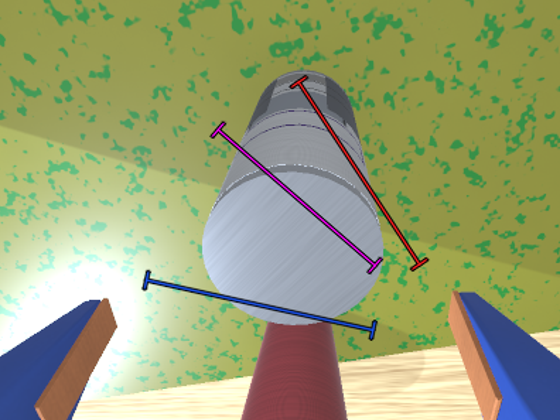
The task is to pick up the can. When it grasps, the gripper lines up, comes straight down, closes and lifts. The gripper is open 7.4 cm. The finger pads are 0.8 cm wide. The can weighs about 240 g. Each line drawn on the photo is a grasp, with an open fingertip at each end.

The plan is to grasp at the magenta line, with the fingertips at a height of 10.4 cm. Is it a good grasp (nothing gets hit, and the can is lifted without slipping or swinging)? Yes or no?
Yes
